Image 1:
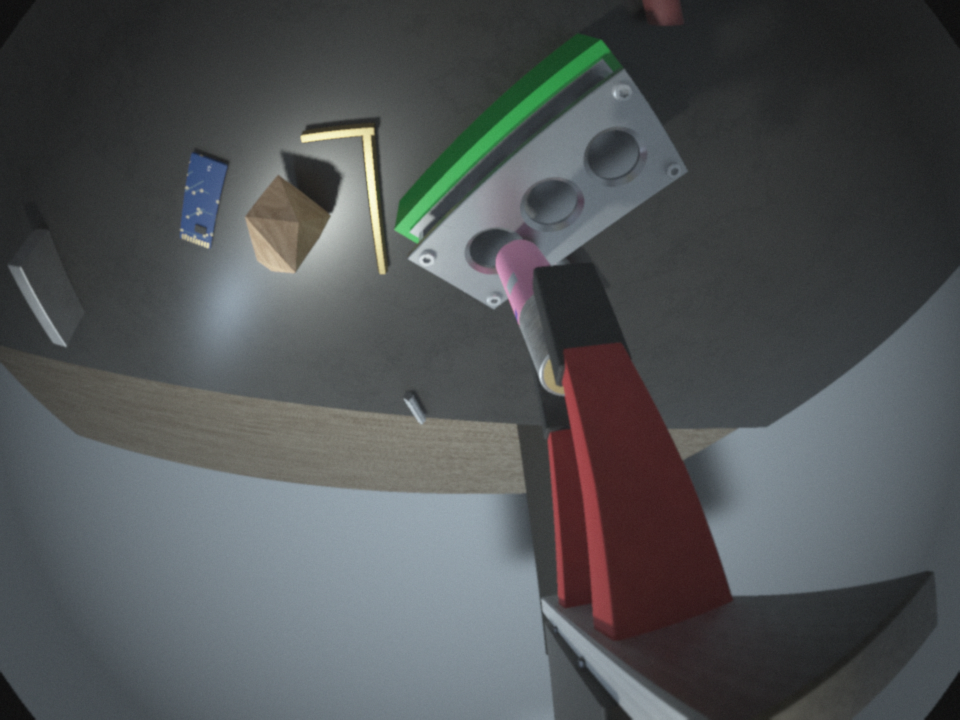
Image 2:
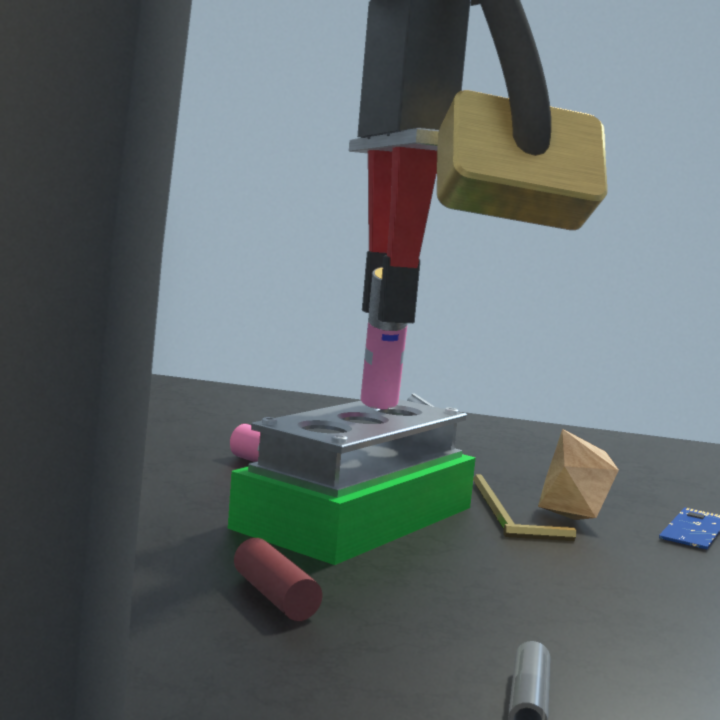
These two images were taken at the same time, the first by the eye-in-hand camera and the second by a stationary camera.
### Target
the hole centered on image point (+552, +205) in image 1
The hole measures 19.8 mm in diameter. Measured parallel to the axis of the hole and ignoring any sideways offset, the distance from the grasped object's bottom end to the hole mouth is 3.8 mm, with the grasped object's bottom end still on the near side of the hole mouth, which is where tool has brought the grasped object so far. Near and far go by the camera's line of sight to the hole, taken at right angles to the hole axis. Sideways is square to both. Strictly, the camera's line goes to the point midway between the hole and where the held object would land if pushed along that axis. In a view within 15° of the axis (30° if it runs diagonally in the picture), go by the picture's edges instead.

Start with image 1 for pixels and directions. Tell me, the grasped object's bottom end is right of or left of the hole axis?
left
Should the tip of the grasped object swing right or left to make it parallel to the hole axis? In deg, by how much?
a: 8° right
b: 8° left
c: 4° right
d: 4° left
a
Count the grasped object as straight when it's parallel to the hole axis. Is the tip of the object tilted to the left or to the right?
The tip is tilted to the left.
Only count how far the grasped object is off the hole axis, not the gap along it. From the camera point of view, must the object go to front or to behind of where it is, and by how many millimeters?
To front, 17.5 mm
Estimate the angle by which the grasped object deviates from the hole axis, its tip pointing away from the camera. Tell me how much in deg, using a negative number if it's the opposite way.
15
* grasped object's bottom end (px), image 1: (518, 261)
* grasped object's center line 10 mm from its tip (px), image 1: (524, 272)
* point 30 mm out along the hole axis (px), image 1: (575, 258)
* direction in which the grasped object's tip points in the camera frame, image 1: [-0.12, -0.62, 0.78]
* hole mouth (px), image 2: (363, 417)
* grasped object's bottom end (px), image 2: (379, 400)
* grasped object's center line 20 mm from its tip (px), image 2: (383, 363)
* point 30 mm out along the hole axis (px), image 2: (368, 352)
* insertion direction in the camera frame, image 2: [-0.09, 0.98, 0.16]
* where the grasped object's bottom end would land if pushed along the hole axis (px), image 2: (378, 408)
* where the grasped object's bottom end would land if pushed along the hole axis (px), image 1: (517, 255)
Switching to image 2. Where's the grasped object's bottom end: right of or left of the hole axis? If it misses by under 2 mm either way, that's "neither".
right
